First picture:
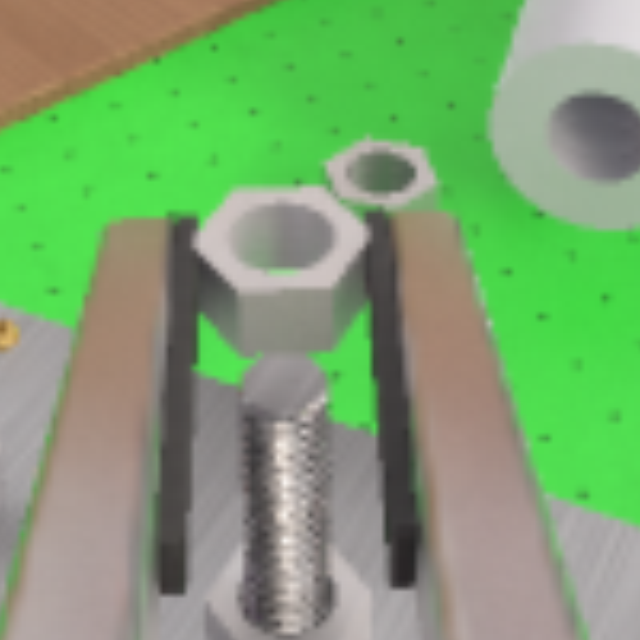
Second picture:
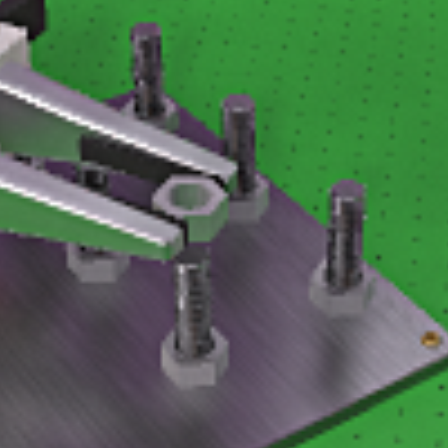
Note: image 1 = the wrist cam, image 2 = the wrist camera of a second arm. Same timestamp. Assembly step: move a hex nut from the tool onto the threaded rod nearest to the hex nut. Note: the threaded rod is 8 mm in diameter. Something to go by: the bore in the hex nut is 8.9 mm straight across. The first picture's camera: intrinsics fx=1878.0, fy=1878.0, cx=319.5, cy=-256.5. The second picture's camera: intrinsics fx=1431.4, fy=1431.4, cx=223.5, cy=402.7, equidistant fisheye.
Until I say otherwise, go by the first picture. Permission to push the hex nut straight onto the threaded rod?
Yes. It's lined up and straight, so push it straight on.
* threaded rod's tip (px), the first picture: (284, 382)
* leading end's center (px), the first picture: (282, 303)
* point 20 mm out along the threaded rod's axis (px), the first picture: (280, 187)
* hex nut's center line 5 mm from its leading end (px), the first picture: (281, 254)
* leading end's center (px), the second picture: (190, 223)
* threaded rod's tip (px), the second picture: (191, 255)
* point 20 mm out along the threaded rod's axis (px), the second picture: (188, 175)
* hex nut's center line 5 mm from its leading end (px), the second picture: (189, 203)
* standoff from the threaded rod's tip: 8.3 mm
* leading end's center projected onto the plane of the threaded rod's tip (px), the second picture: (191, 255)
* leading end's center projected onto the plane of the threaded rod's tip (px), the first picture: (284, 382)
